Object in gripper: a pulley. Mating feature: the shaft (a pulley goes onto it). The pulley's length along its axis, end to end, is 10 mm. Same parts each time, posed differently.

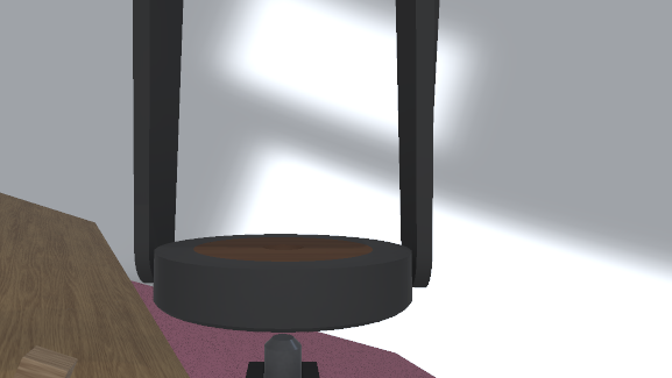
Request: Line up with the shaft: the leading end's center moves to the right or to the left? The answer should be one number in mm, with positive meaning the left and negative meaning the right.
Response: 0.0

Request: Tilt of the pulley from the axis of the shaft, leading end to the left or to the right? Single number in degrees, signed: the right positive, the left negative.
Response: 0
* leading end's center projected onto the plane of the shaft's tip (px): (282, 337)
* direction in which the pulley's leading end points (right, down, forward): [0.00, 1.00, -0.07]

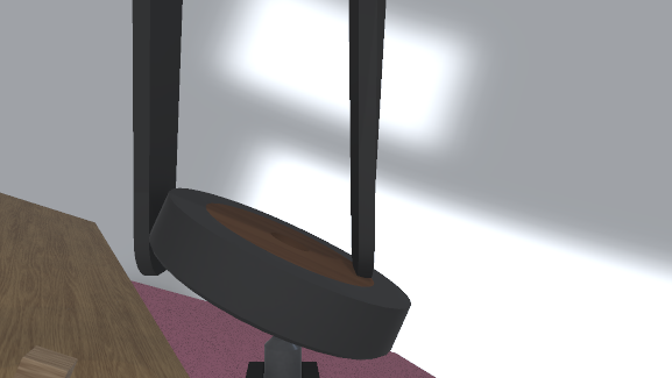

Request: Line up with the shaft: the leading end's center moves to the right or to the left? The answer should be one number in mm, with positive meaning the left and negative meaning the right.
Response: -2.8

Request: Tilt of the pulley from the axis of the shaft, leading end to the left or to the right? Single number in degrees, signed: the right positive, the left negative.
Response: -24
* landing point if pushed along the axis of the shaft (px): (269, 341)
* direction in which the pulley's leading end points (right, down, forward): [-0.41, 0.91, -0.01]

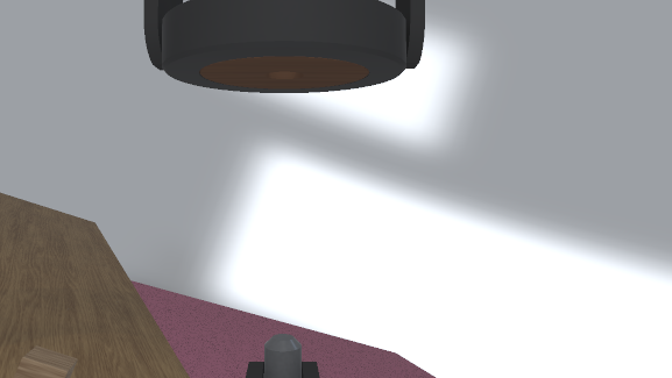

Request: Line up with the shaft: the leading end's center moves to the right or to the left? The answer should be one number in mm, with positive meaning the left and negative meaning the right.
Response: 0.1

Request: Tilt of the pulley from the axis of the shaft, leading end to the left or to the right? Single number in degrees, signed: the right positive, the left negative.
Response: 0
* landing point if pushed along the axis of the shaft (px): (283, 333)
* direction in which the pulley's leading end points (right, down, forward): [0.00, 1.00, -0.04]

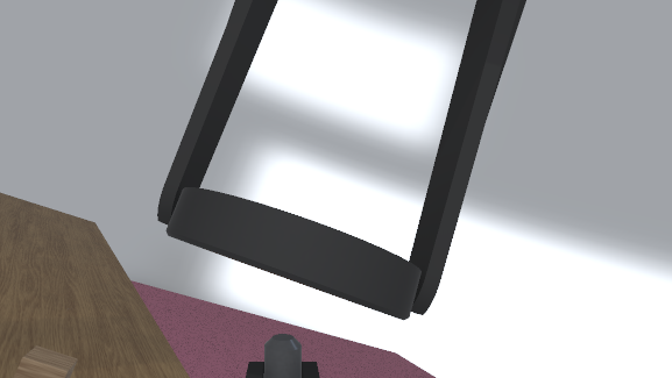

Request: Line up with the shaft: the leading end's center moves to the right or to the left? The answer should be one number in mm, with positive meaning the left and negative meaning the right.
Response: 0.1

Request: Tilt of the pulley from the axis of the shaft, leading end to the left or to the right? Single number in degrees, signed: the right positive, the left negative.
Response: -19
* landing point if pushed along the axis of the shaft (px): (283, 336)
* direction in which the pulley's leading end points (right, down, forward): [-0.33, 0.91, -0.25]
